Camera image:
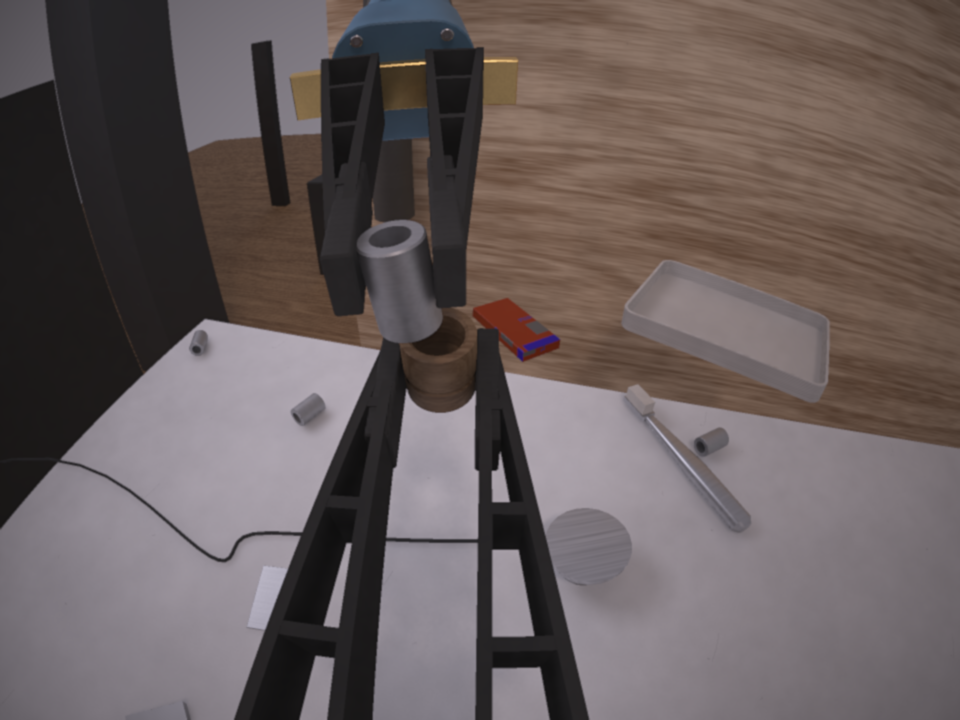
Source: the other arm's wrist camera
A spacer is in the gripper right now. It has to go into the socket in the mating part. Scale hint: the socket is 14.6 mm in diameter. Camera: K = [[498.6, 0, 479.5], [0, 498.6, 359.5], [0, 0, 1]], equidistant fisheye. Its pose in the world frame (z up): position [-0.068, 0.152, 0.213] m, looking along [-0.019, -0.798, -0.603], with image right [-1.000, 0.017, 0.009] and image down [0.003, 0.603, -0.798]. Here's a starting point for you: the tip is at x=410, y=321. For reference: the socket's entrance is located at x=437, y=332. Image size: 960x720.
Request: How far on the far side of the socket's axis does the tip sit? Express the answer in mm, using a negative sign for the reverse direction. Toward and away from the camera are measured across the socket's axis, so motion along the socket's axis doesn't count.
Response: -11.6
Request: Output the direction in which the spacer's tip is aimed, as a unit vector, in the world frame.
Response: [-0.11, -0.11, -0.99]
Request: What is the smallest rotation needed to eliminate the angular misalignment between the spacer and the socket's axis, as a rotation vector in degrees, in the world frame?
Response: [-7, -6, 1]
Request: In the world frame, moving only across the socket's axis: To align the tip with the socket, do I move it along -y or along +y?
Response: -y
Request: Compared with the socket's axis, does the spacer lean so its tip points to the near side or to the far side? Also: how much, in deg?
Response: 7° to the near side
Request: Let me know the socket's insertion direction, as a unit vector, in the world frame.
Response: [0.00, -0.22, -0.98]
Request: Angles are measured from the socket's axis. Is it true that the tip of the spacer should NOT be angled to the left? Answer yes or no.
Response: no
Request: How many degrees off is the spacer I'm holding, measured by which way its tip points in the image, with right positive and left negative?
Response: 6°
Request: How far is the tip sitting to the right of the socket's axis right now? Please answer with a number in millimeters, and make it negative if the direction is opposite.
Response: -6.2
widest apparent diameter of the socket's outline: 56 px
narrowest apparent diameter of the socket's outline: 41 px
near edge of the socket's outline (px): x=440, y=353
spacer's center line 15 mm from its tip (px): x=396, y=264
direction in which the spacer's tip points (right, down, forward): [0.10, 0.72, 0.68]
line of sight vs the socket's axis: 43°
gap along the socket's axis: 16.7 mm
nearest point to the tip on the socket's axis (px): x=434, y=284
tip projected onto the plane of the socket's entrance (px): x=416, y=369
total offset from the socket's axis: 13.2 mm
